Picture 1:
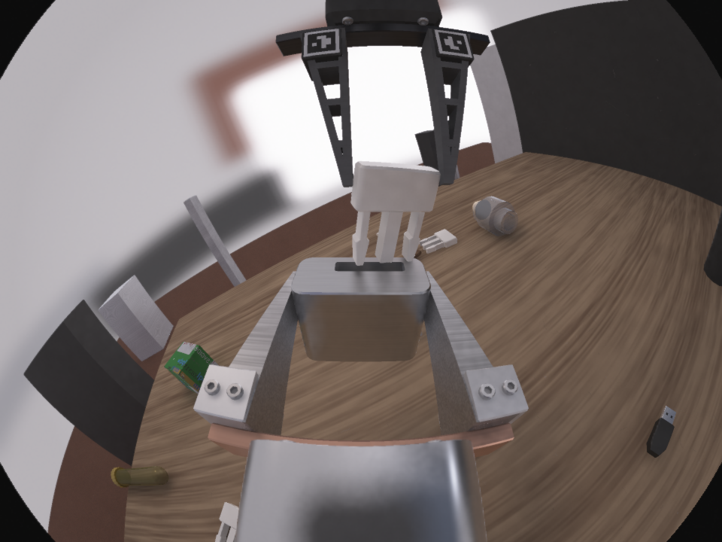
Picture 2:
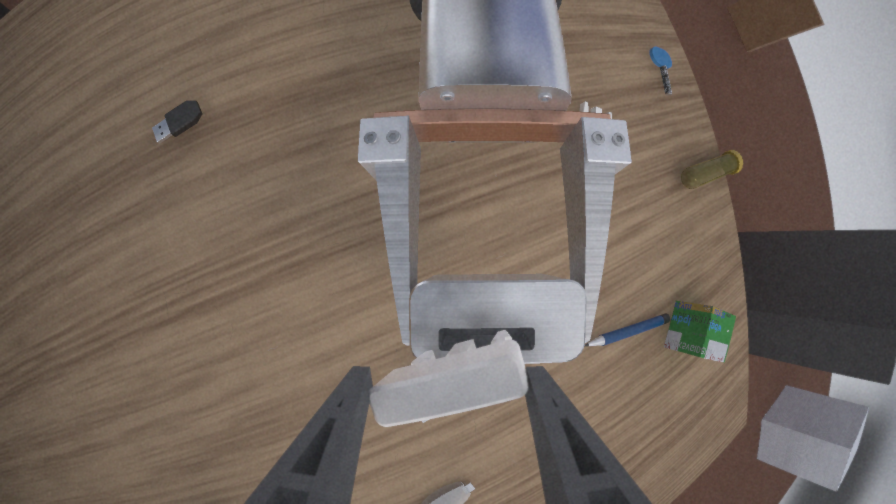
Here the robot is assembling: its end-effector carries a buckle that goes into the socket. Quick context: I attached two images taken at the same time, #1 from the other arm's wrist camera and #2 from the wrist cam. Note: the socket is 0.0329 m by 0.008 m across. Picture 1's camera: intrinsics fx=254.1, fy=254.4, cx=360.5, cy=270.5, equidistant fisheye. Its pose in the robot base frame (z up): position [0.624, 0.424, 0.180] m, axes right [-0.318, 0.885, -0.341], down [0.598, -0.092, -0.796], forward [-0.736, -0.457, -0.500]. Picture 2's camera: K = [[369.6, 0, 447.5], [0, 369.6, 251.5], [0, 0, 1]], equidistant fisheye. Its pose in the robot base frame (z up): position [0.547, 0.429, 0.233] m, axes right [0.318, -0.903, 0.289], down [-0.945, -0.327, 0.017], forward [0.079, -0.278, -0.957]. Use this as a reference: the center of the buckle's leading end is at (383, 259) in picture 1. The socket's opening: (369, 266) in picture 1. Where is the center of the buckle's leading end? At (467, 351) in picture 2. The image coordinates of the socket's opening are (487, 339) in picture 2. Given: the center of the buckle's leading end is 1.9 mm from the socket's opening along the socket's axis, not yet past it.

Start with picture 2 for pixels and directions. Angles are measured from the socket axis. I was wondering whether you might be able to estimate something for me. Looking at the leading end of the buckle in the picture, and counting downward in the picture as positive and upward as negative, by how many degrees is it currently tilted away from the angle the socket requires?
+2°

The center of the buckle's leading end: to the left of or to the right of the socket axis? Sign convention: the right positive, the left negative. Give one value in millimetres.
-6.7

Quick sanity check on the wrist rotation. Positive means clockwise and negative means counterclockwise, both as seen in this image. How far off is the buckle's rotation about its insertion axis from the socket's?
-17°

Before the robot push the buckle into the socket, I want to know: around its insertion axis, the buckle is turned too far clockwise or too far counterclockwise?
Too far counterclockwise

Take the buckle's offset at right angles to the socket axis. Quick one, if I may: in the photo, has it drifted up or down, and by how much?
Down, 3.6 mm

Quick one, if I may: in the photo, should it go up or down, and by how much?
Up, 3.6 mm
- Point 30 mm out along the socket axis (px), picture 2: (492, 364)
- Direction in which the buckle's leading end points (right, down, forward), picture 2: [0.16, 0.05, 0.99]

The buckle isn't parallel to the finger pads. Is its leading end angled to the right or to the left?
Right
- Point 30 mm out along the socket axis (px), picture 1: (370, 205)
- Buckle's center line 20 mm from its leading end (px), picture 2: (459, 366)
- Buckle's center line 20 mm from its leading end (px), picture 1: (390, 221)
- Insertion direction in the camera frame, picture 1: [0.00, 0.83, 0.56]
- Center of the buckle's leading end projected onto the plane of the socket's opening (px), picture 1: (383, 262)

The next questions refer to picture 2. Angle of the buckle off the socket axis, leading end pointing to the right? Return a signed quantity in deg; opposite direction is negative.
6
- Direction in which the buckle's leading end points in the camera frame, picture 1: [-0.11, 0.80, 0.58]
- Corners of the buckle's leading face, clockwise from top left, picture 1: (352, 256), (406, 253), (413, 261), (356, 265)
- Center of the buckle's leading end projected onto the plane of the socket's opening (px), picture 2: (467, 350)

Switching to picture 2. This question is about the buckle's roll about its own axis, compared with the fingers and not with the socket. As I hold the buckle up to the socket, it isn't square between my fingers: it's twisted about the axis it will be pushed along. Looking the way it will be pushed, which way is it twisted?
Counterclockwise

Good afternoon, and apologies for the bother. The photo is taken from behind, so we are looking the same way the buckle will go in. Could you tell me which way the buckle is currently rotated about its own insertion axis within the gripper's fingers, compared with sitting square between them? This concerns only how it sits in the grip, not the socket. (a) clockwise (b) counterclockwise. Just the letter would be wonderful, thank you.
b
